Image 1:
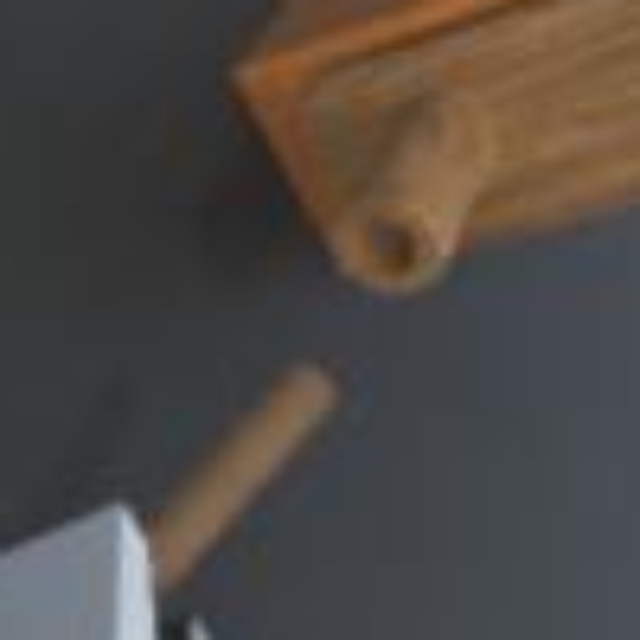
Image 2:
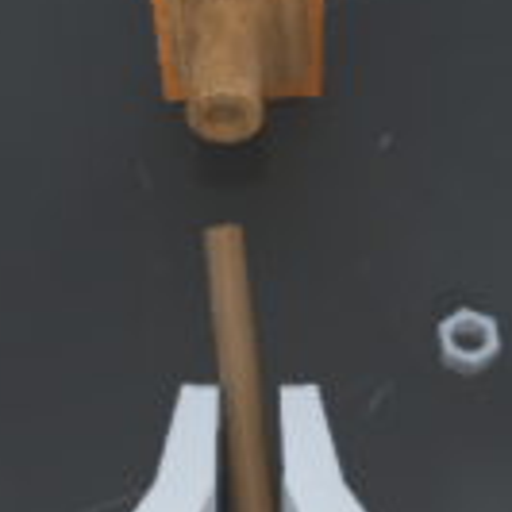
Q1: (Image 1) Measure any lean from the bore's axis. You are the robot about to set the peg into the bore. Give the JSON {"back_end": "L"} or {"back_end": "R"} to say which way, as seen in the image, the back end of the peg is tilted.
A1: {"back_end": "L"}
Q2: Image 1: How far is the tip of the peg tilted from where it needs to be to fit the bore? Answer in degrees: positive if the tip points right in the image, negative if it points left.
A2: +11.0°
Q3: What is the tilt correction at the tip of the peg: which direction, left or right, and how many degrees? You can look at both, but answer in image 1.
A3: Left, 11.0°
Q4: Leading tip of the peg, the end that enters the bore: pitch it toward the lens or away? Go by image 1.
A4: Away
